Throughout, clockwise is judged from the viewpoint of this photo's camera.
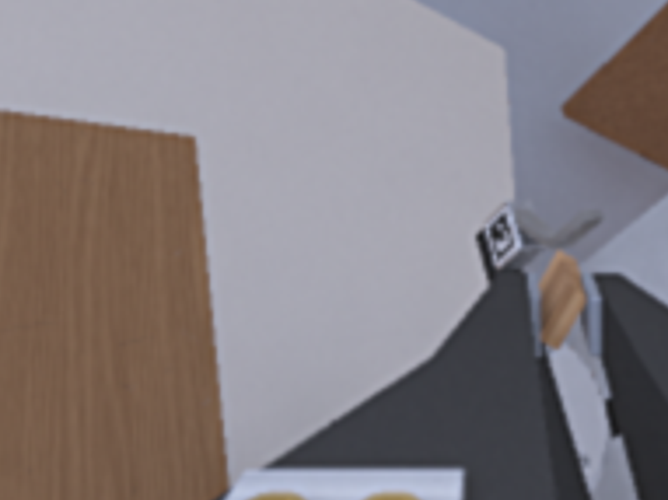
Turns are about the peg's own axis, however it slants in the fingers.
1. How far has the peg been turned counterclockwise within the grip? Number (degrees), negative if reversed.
-29.8
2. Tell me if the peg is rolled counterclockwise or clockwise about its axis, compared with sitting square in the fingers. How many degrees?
29.8 degrees clockwise
